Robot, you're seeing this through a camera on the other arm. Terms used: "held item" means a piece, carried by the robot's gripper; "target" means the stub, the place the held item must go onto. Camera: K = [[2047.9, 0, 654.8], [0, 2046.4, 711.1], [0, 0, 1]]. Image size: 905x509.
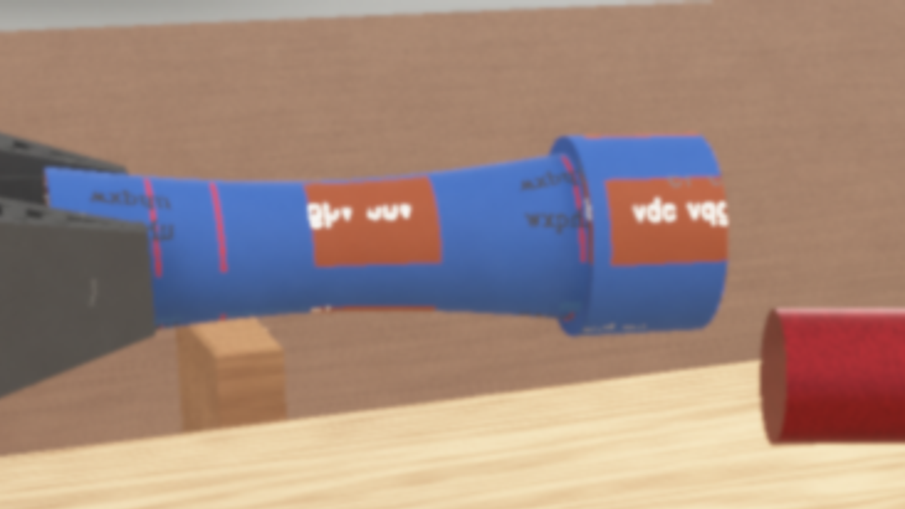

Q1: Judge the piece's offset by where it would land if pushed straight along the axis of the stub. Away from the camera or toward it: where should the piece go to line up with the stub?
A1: Away from it

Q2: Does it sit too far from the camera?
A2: No.

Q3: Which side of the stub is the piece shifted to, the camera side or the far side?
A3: The camera side, 5.8 mm.

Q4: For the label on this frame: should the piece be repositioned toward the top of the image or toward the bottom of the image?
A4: Bottom

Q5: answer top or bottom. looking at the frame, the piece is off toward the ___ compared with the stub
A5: top

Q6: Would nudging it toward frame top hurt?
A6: Yes

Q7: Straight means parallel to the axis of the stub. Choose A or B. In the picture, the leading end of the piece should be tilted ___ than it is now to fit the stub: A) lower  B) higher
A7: A

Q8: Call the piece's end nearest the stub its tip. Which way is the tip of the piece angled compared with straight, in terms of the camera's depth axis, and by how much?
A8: Away from the camera, 9°

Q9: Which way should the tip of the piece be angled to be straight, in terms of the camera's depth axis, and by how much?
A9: Toward the camera, 9°
